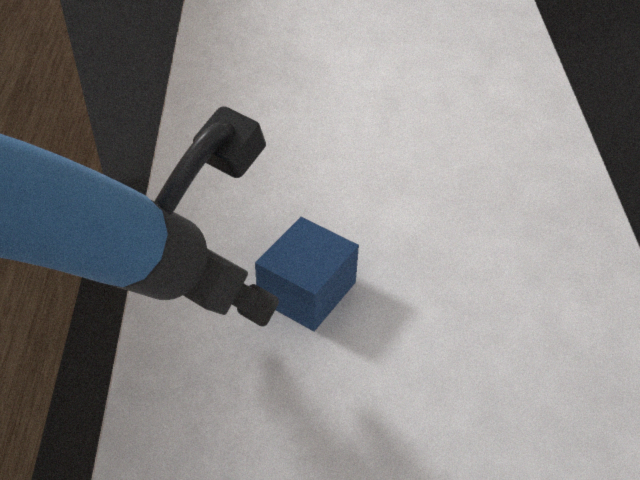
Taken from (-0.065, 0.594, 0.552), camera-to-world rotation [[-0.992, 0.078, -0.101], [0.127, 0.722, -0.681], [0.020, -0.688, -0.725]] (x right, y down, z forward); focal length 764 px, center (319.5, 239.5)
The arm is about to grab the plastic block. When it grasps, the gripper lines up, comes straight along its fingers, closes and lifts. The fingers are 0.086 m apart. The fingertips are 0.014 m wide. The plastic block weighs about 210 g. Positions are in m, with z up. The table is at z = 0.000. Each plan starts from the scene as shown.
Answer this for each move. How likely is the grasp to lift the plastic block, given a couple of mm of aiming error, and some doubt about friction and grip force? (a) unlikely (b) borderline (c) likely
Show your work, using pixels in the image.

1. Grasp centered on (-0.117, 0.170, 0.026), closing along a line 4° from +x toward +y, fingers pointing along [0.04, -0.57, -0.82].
Open fingertips: (257, 306) and (353, 291)
Their height above the table: 0.026 m
Way in: clear.
The fingers overlap it by 0.032 m from their tips.
They meet a corner or a slope.
That's too steep for friction to hold.
Answer: a

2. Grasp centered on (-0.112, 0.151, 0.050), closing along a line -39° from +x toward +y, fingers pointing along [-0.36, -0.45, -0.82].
Open fingertips: (256, 246) and (339, 285)
Their height above the table: 0.050 m
Way in: clear.
The fingers overlap it by 0.007 m from their tips.
Width at the pads: 0.063 m
Once gripped, the pads press on it head-on.
Weight: about 210 g
Center of mass: (307, 272)
The pads can hold that.
Answer: c

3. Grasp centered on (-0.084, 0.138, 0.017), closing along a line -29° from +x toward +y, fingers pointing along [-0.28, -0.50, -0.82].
Open fingertips: (224, 267) and (309, 295)
Their height above the table: 0.017 m
Way in: a finger hits the plastic block at (303, 288).
Answer: a

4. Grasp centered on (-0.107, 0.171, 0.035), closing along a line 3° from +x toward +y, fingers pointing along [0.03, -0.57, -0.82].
Open fingertips: (246, 300) and (343, 288)
Their height above the table: 0.035 m
Way in: clear.
The fingers overlap it by 0.024 m from their tips.
They meet a corner or a slope.
That's too steep for friction to hold.
Answer: a

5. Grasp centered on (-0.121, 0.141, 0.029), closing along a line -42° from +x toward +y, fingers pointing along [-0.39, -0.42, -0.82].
Open fingertips: (269, 250) and (346, 292)
Their height above the table: 0.029 m
Way in: clear.
The fingers overlap it by 0.033 m from their tips.
Width at the pads: 0.063 m
Once gripped, the pads press on it head-on.
Weight: about 210 g
Center of mass: (307, 272)
The pads can hold that.
Answer: c

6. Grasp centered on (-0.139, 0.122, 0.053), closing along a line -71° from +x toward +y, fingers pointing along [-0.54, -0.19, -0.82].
Open fingertips: (303, 206) and (346, 268)
Their height above the table: 0.053 m
Way in: clear.
The fingers overlap it by 0.004 m from their tips.
They meet a corner or a slope.
That's too steep for friction to hold.
Answer: a

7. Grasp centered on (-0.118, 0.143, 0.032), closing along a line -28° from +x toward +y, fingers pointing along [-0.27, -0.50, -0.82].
Open fingertips: (260, 258) and (348, 285)
Their height above the table: 0.032 m
Way in: clear.
The fingers overlap it by 0.030 m from their tips.
Width at the pads: 0.070 m
Once gripped, the pads press on it about 10° from head-on.
Weight: about 210 g
Center of mass: (307, 272)
The pads can hold that.
Answer: c

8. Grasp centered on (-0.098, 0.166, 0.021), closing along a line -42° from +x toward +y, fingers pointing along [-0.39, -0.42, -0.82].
Open fingertips: (246, 279) and (323, 323)
Their height above the table: 0.021 m
Way in: clear.
The fingers overlap it by 0.011 m from their tips.
Width at the pads: 0.063 m
Once gripped, the pads press on it head-on.
Weight: about 210 g
Center of mass: (307, 272)
The pads can hold that.
Answer: c
